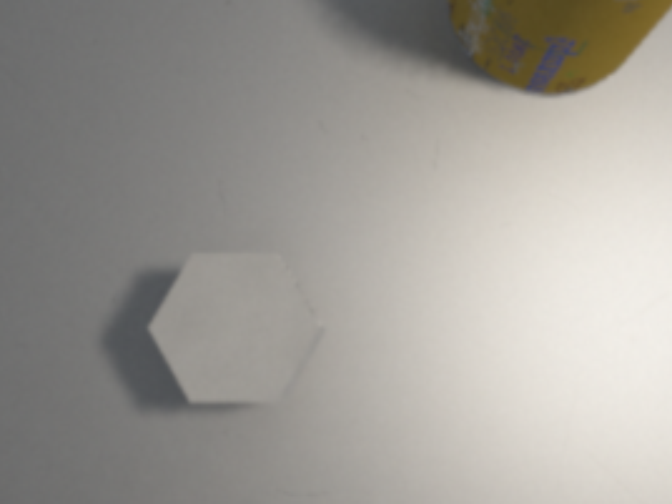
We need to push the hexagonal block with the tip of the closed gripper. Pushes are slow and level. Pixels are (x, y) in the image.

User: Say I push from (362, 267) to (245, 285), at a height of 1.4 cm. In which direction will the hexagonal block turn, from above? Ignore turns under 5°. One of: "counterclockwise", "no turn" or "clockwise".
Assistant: counterclockwise
